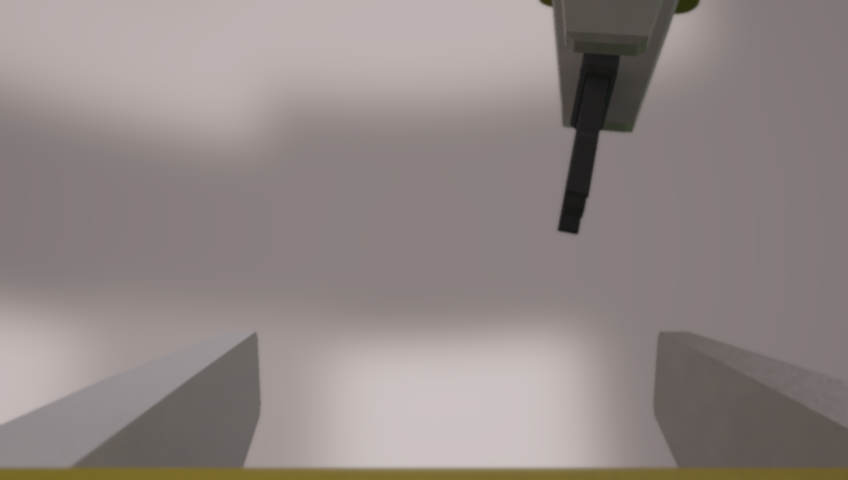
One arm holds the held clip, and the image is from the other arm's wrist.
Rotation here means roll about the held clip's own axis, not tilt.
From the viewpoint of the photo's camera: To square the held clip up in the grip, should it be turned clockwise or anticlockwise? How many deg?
5.2° anticlockwise
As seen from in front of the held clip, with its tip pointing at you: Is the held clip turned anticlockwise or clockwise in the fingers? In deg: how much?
5.2° clockwise
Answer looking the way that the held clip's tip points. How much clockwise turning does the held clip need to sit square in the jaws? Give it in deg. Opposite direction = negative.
5.2
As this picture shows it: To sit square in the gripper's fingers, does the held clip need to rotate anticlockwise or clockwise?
anticlockwise
